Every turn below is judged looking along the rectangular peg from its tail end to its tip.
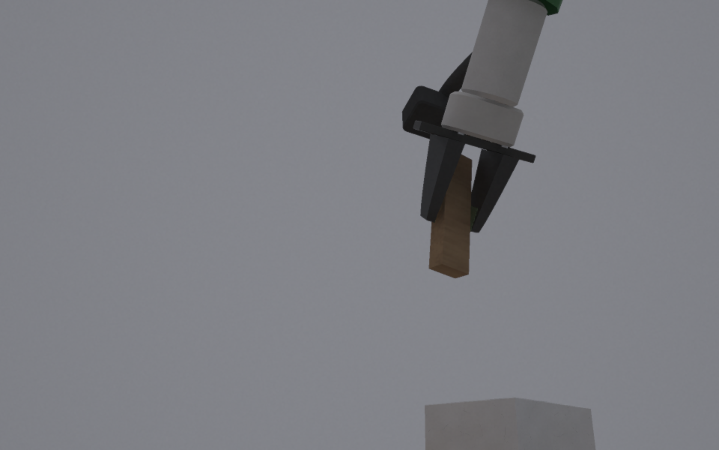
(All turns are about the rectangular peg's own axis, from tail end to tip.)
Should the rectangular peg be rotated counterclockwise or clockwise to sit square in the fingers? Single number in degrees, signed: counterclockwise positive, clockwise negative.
-17
